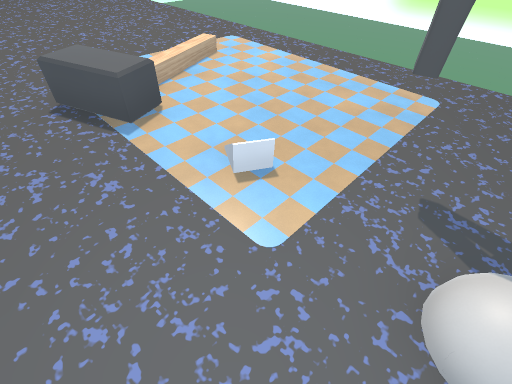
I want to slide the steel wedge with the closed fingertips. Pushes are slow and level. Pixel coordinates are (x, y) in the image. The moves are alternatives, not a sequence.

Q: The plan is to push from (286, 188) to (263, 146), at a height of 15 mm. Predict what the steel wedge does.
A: It slides, and turns counterclockwise by about 45° (seen from above).

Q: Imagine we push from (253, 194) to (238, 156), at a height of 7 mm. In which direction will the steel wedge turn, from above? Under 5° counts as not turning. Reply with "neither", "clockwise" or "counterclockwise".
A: clockwise

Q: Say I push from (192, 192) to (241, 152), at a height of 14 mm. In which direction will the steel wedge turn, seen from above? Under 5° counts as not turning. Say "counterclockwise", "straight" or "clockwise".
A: straight
